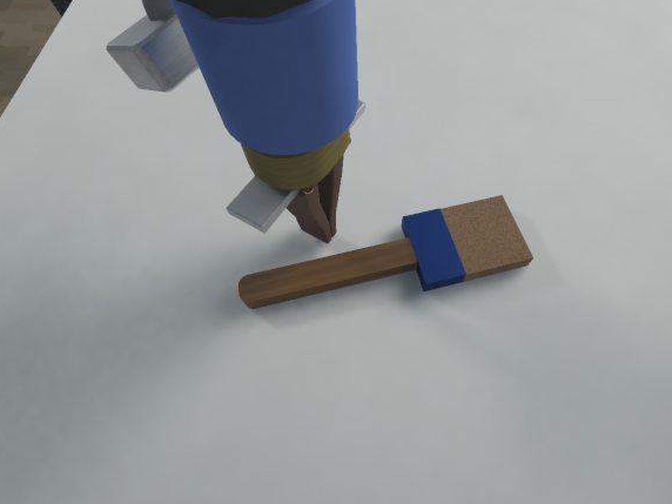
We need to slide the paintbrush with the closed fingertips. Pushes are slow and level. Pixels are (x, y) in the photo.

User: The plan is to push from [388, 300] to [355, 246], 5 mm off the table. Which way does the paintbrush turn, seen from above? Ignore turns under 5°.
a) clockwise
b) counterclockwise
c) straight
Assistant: a
